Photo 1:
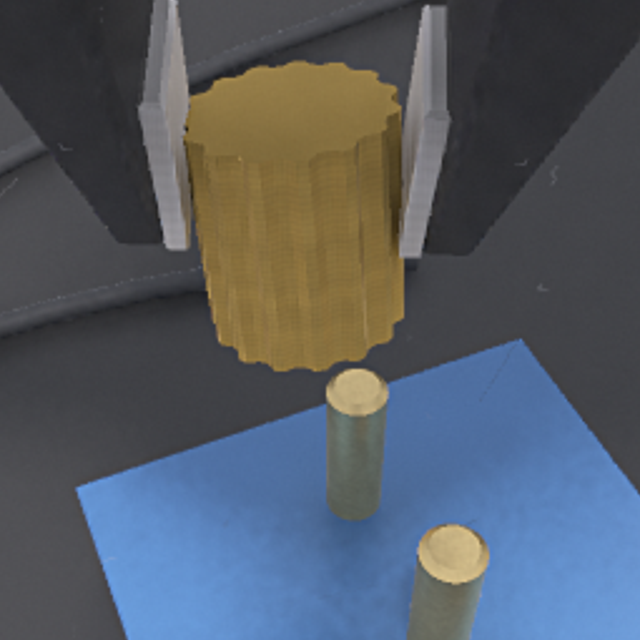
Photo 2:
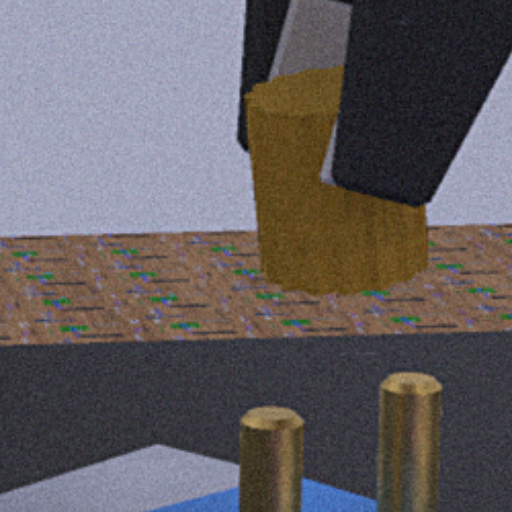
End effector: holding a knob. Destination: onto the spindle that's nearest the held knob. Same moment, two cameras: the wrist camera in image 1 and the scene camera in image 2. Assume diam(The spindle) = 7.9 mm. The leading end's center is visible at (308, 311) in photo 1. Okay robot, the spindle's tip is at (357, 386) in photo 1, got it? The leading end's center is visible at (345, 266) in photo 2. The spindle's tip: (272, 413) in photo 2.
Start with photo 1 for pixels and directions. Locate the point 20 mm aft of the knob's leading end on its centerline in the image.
(291, 136)
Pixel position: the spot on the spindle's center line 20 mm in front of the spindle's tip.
(361, 266)
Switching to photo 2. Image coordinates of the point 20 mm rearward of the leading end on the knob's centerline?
(331, 111)
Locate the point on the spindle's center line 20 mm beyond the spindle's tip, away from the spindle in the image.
(276, 258)
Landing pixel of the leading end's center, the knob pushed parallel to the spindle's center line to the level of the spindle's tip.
(340, 421)
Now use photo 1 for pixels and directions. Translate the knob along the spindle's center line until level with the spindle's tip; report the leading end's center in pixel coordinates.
(310, 427)
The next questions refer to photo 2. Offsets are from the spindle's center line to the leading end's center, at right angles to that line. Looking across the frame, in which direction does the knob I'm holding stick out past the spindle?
To the right.
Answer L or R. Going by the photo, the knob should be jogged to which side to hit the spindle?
L
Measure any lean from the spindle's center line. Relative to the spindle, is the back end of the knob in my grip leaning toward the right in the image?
No
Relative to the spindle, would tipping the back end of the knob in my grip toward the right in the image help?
Yes
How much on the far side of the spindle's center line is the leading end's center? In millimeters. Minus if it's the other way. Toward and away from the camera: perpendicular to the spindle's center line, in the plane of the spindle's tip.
-2.6
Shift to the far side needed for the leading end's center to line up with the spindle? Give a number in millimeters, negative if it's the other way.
2.6
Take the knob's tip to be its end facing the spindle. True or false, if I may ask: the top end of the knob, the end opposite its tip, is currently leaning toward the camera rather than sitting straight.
True
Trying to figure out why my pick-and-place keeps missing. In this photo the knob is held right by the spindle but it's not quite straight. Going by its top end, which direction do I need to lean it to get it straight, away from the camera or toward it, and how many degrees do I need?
Away from the camera, 7°
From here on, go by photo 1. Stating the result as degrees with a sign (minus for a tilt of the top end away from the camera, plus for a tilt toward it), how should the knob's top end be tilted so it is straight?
+9°
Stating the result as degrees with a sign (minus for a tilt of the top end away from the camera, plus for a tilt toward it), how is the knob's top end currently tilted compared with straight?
-9°
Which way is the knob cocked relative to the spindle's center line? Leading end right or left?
right
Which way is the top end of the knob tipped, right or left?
It's tipped left.
